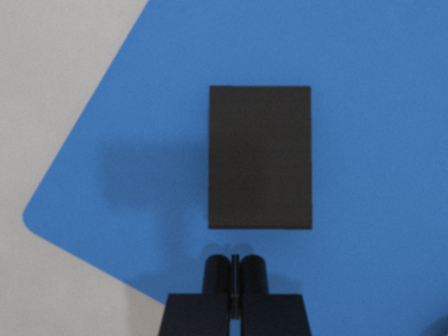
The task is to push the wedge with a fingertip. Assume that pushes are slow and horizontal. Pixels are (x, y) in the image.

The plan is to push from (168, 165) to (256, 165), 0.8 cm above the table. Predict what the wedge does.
It slides along with almost no turn.
